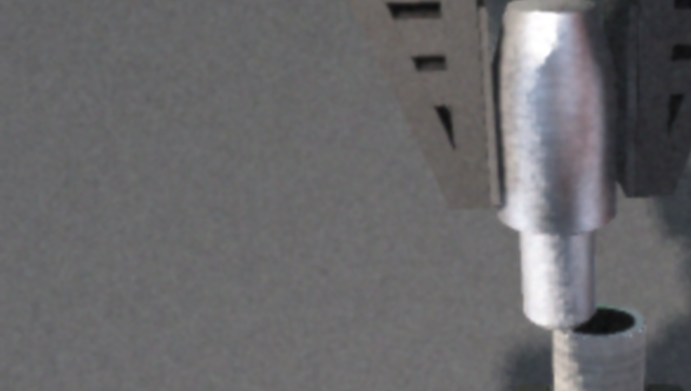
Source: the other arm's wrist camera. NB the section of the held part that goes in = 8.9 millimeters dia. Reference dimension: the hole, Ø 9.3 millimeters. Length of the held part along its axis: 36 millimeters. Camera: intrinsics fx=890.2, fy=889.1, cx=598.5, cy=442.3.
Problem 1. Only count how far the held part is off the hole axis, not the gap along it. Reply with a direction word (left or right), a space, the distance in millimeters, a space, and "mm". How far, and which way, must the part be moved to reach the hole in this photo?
right 5 mm
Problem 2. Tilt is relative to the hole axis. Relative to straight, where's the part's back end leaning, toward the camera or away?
It's leaning toward the camera.
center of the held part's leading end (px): [560, 318]
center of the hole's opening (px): [599, 321]
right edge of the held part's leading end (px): [585, 318]
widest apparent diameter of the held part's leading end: 50 px
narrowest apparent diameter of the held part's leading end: 24 px
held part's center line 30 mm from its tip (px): [553, 64]
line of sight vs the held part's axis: 62°
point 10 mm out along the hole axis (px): [599, 243]
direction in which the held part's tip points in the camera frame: [0.00, 0.81, 0.59]
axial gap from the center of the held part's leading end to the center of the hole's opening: 1 mm
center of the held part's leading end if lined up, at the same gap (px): [599, 316]
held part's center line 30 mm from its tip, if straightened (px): [554, 58]
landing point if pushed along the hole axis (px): [560, 323]
